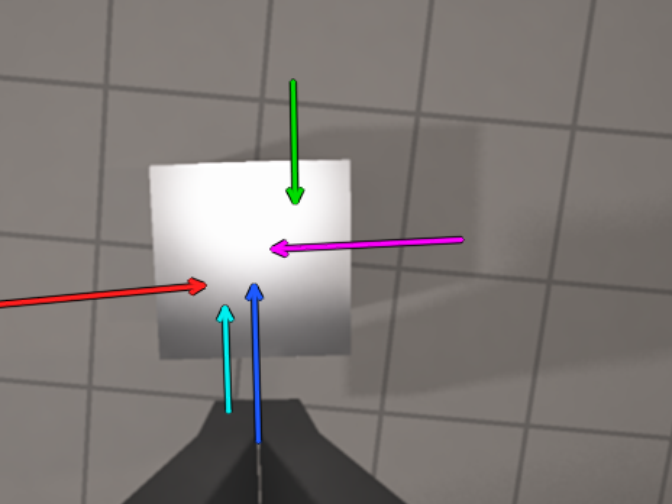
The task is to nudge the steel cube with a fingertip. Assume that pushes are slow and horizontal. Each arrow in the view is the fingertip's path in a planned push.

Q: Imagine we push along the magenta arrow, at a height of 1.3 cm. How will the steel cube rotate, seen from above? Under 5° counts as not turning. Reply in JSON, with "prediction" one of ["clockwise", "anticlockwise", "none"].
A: {"prediction": "none"}

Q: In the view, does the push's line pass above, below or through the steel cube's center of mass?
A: Through it

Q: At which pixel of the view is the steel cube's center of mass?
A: (252, 252)

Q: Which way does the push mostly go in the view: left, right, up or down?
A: left

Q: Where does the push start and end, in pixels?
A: From (461, 239) to (273, 249)
